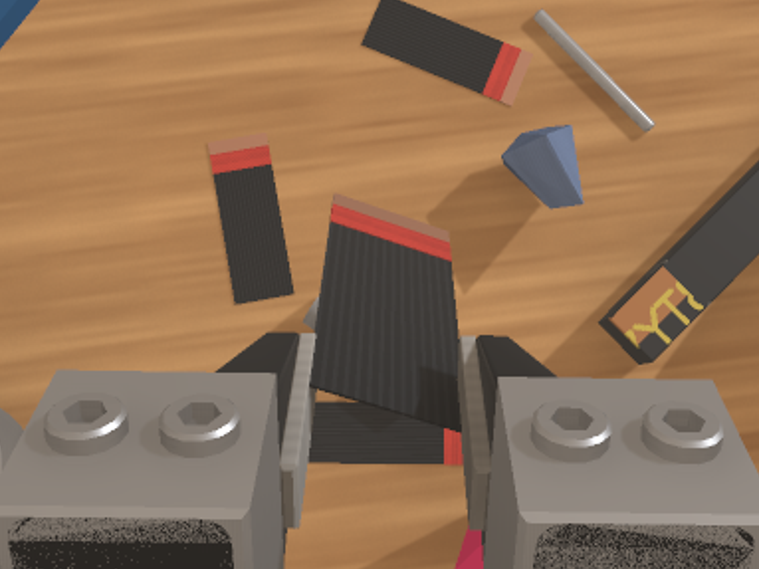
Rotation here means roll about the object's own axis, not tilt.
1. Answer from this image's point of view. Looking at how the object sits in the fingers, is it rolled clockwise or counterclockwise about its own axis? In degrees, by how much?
19° clockwise

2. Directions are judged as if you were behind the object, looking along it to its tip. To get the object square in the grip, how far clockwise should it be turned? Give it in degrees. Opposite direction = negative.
-19

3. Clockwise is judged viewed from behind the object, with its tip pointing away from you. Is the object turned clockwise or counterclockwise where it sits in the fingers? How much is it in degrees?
19° clockwise

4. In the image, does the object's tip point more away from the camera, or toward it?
Away
